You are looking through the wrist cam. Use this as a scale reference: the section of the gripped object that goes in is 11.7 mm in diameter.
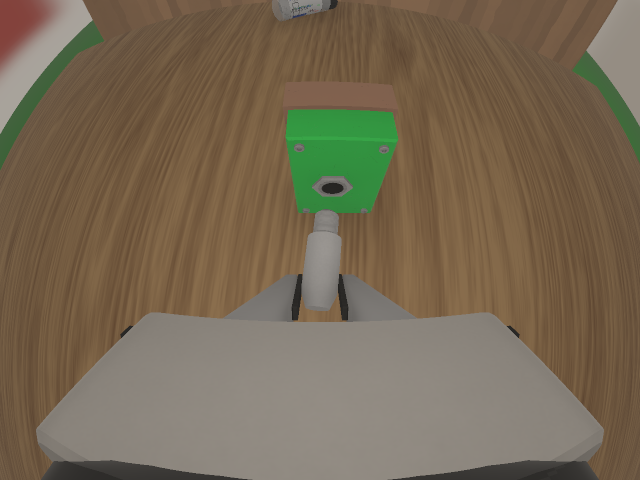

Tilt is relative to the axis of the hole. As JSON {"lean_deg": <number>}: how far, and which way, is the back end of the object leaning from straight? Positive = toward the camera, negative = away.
{"lean_deg": 6}

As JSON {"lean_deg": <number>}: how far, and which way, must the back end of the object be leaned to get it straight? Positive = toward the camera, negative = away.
{"lean_deg": -6}

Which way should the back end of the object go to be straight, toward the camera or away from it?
Away from the camera, by 6°.

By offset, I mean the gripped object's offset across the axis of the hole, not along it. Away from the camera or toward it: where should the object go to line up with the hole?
Away from it

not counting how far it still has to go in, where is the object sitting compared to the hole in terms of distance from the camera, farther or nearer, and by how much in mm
nearer, 4.3 mm

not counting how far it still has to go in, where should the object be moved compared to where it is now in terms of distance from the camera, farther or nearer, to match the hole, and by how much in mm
farther, 4.3 mm

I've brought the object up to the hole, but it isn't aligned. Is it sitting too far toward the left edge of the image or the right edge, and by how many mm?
The left edge, 2.9 mm

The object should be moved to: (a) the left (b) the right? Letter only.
b

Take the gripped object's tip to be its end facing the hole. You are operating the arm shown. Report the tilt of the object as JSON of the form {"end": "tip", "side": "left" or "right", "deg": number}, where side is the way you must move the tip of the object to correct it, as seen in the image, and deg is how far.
{"end": "tip", "side": "left", "deg": 5}

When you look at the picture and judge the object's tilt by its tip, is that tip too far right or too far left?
The tip is too far right.

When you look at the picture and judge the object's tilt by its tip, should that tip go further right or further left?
The tip should go further left.
